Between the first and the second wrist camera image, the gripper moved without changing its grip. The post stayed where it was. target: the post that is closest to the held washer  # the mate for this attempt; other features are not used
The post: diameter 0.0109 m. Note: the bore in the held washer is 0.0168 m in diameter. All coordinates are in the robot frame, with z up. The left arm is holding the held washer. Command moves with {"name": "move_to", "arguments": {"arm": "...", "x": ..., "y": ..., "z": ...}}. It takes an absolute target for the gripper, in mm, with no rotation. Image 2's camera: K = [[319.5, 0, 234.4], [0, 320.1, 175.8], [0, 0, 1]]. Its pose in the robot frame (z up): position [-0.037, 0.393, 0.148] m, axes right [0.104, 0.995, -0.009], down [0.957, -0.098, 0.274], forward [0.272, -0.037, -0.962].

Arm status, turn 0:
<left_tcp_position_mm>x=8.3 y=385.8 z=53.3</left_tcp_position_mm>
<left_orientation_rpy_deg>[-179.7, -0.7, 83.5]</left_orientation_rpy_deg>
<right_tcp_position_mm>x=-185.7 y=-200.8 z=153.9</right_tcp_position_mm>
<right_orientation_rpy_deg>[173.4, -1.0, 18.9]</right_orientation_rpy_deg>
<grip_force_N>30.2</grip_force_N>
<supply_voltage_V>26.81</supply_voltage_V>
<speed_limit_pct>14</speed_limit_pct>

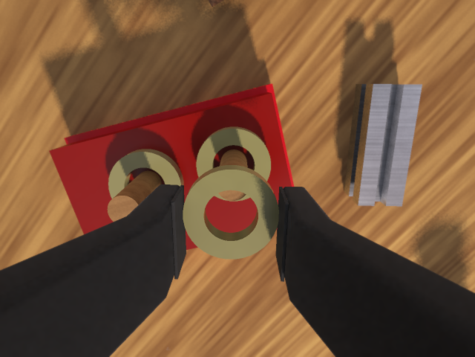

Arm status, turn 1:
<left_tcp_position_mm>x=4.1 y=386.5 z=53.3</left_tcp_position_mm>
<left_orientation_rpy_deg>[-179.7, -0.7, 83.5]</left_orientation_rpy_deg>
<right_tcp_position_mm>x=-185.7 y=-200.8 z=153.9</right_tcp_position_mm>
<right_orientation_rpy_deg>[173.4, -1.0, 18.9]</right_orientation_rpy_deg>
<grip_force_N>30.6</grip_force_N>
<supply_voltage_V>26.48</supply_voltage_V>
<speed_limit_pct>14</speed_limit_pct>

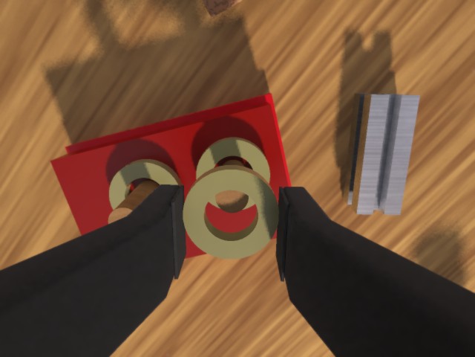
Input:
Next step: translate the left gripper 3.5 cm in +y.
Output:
{"name": "move_to", "arguments": {"arm": "left", "x": 4.1, "y": 421.5, "z": 53.3}}
